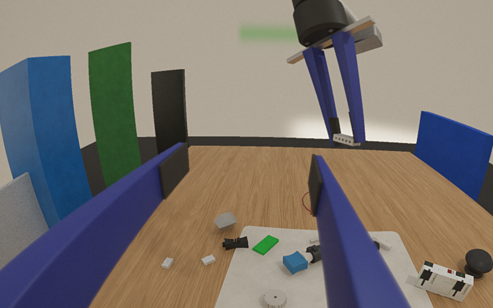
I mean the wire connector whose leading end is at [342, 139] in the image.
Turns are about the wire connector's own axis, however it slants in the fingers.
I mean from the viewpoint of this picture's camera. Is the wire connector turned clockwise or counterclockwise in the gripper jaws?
clockwise
